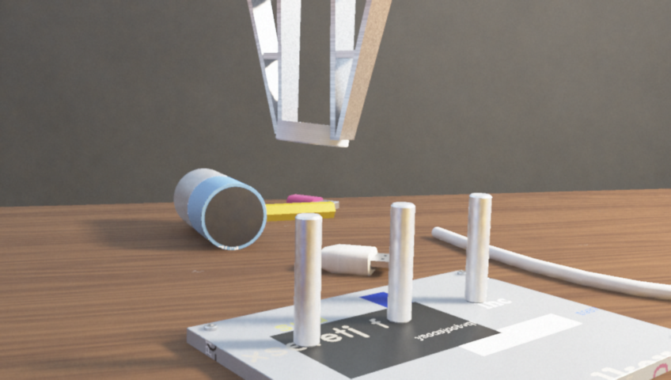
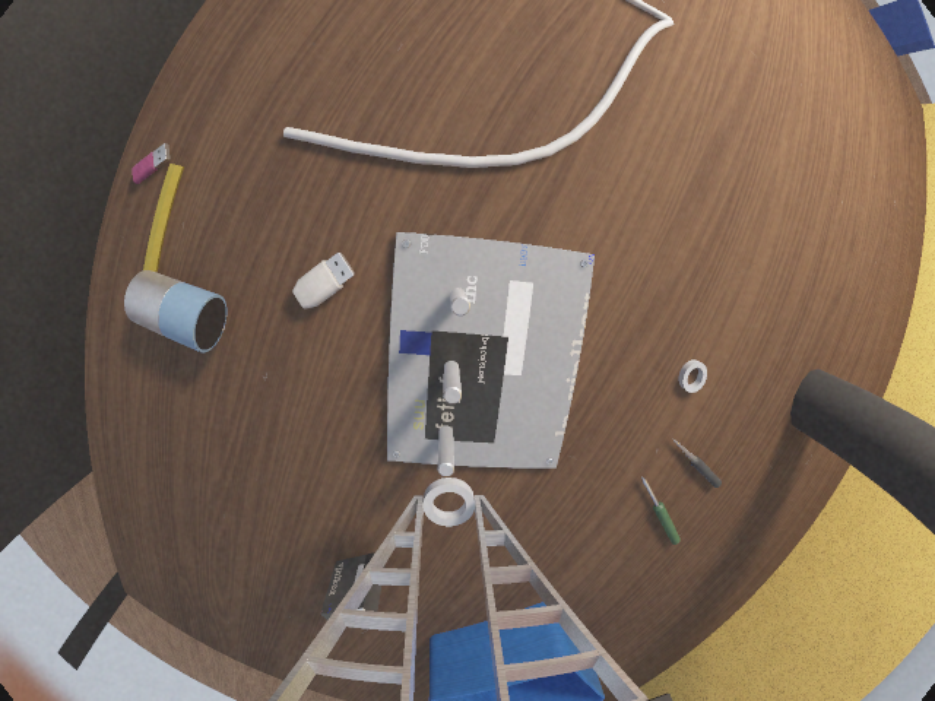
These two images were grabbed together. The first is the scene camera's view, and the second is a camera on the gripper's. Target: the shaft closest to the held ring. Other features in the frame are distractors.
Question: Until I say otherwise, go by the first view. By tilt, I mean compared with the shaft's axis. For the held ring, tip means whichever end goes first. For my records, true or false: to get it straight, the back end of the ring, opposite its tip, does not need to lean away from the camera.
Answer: True
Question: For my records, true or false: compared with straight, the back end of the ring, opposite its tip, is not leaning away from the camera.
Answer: False
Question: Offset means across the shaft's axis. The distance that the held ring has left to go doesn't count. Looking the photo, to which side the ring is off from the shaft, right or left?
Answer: Right
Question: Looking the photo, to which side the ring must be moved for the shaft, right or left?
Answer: Left
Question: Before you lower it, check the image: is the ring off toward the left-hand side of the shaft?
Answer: No
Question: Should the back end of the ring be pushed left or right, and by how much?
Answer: Left, 6°
